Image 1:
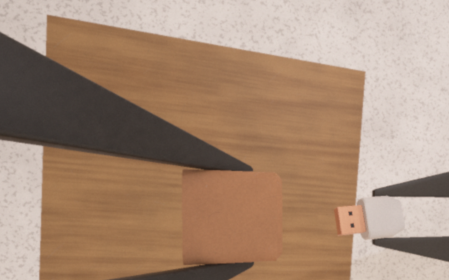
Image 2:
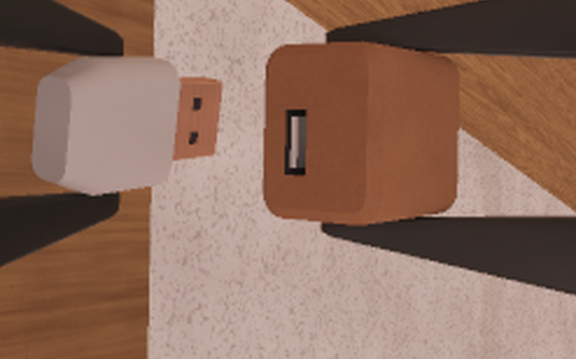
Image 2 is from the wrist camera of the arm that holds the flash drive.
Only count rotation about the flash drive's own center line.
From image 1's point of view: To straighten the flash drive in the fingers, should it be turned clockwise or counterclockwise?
clockwise
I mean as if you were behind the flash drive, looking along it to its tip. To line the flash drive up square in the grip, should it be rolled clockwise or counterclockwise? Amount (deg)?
11° counterclockwise
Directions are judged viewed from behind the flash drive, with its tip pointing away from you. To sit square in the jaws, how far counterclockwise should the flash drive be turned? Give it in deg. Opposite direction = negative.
11
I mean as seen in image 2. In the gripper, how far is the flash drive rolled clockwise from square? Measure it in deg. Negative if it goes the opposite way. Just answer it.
11
